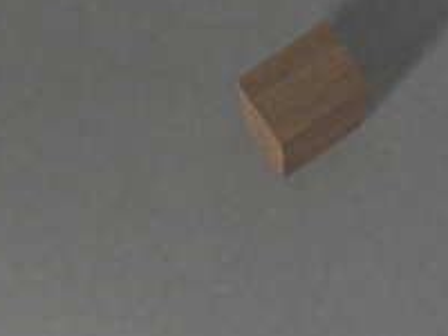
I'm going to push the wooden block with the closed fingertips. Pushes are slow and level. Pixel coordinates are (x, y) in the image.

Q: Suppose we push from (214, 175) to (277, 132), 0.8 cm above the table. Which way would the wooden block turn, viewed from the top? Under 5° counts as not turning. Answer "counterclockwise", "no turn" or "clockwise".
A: no turn
